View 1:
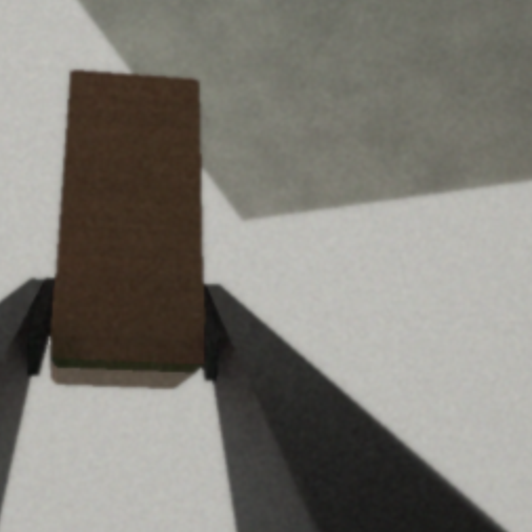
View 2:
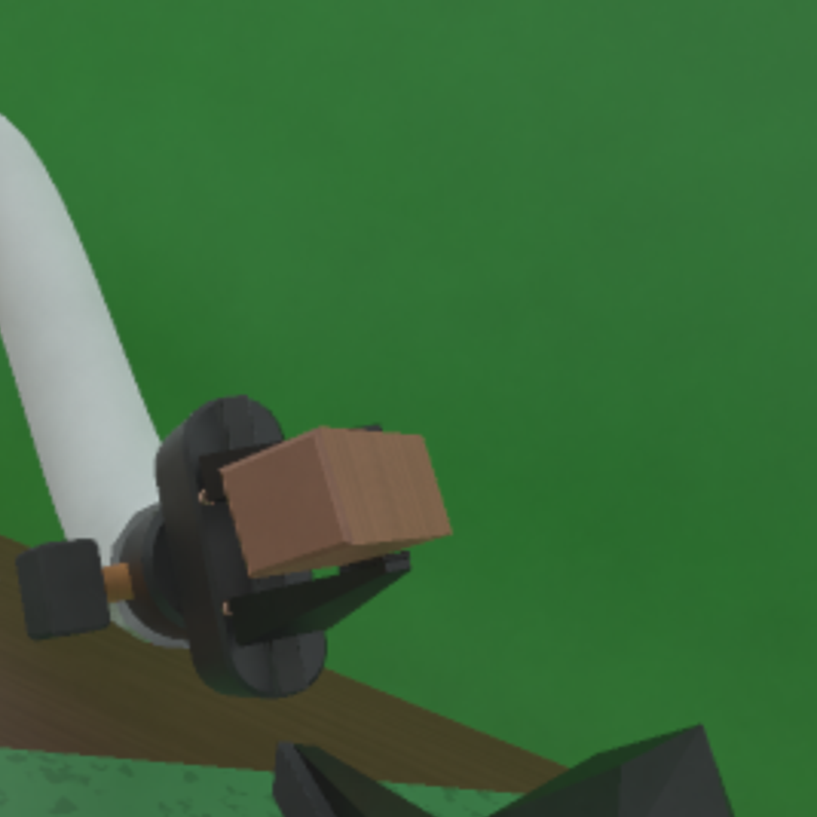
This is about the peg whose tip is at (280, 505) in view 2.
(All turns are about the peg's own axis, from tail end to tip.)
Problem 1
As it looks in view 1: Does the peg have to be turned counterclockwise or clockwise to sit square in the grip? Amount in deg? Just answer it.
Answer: counterclockwise, 5°
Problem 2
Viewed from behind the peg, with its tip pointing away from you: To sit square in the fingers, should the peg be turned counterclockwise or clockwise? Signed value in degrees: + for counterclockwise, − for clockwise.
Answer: 5
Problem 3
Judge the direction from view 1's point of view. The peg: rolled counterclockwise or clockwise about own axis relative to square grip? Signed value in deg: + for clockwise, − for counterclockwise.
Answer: 5
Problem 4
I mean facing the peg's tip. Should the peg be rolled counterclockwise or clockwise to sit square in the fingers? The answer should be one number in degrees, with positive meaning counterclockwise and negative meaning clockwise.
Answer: -5
